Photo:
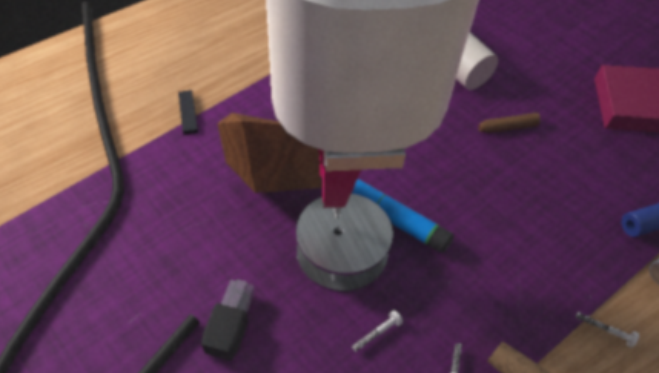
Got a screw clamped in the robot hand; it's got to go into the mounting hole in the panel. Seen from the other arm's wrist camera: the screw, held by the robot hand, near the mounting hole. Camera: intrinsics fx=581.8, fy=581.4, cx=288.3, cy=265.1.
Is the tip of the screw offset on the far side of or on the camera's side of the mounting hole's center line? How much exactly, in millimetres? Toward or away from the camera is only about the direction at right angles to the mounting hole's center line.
far side, 4 mm
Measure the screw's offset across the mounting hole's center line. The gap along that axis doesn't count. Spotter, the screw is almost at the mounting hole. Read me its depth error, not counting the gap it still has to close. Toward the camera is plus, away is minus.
-4 mm
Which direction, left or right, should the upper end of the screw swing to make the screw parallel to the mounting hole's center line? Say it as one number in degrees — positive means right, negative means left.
6
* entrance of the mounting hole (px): (338, 231)
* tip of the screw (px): (338, 216)
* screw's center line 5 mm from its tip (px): (337, 211)
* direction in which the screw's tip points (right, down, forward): [0.14, 0.41, 0.90]
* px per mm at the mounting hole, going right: 2.1
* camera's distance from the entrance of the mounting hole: 28.3 cm
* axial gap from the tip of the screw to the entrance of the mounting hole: 6 mm
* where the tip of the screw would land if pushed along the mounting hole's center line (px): (337, 224)
